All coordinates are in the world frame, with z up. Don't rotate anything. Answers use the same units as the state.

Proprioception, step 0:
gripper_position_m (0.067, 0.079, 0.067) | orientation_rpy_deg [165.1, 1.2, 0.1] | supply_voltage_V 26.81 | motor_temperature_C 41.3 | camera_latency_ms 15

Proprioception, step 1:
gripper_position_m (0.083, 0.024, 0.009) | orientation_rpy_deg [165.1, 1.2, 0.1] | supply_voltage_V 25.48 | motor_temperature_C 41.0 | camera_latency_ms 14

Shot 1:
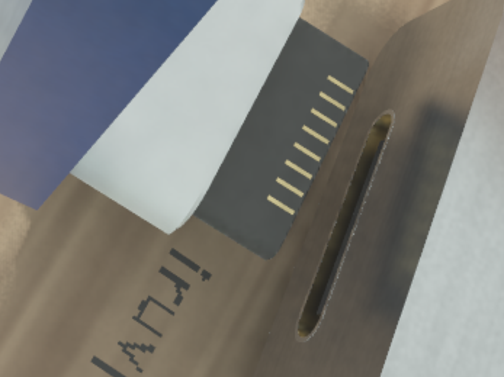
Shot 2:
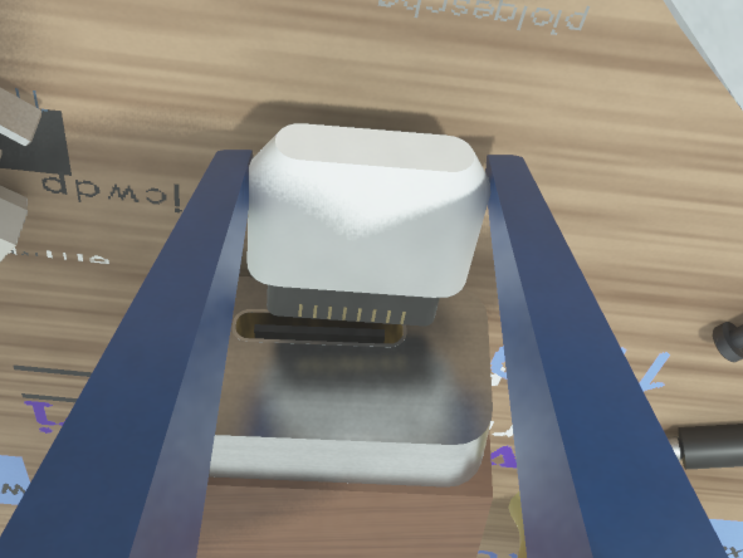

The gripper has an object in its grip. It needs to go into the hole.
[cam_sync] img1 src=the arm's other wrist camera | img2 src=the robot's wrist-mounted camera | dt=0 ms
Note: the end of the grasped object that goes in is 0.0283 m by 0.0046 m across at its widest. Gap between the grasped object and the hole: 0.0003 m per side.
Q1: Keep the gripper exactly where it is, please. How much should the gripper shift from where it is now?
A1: (0.000, 0.000, 0.000)
